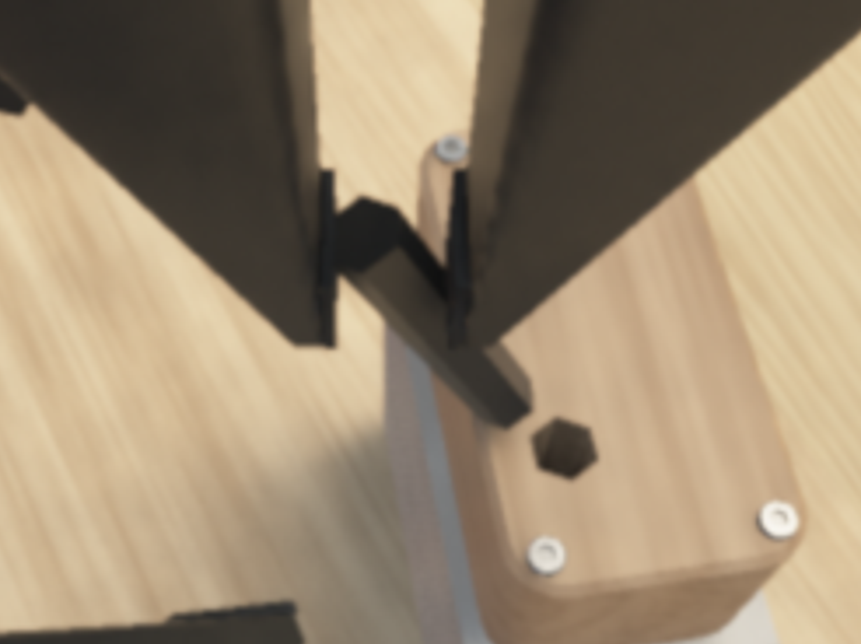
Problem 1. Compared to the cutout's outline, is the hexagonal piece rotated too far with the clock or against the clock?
with

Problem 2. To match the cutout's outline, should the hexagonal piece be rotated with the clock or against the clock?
against

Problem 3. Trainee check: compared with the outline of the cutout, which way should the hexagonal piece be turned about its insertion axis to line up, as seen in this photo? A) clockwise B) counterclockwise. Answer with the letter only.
B

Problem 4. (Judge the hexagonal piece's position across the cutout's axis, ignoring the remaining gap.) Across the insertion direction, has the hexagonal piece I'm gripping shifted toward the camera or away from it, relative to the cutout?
It has shifted away from the camera.

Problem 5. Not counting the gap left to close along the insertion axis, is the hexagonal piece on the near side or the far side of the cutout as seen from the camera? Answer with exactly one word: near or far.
far

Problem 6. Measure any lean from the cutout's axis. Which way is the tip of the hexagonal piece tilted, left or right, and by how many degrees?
Right, 19 degrees

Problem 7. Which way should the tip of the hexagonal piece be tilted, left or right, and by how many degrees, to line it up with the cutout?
Left, 19 degrees

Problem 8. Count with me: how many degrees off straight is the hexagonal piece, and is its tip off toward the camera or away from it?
13 degrees, away from the camera.

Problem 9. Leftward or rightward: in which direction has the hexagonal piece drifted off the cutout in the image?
Leftward

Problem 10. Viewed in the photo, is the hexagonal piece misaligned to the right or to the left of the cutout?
Left
